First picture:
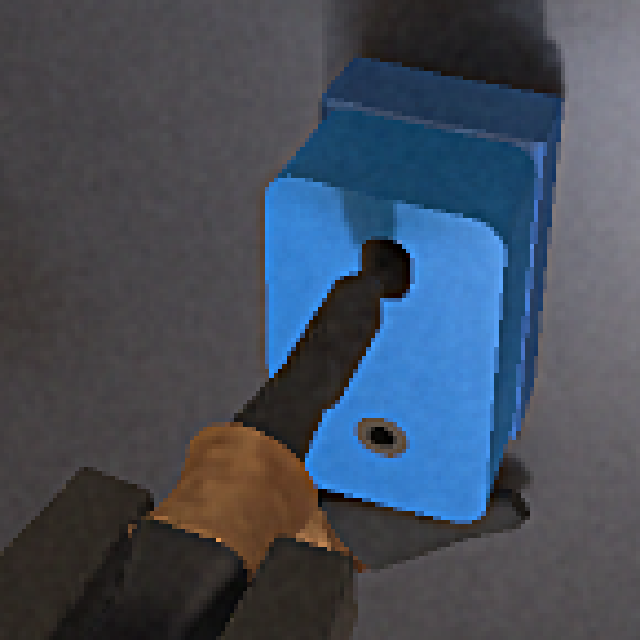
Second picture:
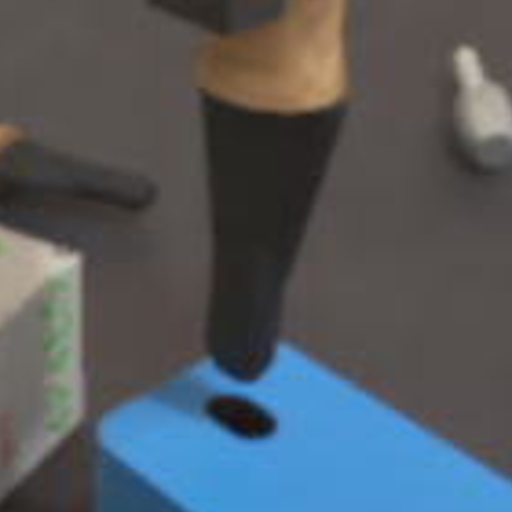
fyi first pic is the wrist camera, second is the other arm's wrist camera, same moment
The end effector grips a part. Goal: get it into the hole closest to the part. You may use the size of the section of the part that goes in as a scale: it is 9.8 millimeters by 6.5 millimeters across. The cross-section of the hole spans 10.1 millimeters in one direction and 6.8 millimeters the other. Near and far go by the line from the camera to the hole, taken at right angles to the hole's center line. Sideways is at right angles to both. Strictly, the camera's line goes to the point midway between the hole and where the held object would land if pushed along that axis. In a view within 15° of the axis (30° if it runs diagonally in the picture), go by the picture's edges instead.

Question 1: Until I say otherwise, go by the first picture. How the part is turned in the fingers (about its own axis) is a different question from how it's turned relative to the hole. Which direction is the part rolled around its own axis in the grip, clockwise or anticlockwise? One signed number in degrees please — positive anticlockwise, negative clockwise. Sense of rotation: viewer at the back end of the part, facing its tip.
0

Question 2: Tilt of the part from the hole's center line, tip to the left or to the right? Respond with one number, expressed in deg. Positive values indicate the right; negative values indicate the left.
0

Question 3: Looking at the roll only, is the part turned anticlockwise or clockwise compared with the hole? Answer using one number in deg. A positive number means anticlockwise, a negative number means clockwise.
0

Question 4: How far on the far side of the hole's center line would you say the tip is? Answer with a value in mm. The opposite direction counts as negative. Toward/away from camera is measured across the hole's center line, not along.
-0.7

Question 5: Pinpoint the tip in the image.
(364, 292)

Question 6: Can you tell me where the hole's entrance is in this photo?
(385, 269)

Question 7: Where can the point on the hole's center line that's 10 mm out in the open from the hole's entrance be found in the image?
(362, 309)

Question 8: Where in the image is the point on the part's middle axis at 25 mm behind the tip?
(296, 407)

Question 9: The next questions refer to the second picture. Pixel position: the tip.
(238, 368)

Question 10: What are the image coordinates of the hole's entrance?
(240, 416)

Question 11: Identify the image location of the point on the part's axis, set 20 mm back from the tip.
(252, 231)

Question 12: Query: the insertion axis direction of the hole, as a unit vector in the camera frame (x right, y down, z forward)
[0.01, 0.75, 0.66]

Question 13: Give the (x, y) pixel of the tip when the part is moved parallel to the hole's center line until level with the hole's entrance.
(232, 414)

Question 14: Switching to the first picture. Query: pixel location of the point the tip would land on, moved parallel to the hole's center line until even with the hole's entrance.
(382, 262)
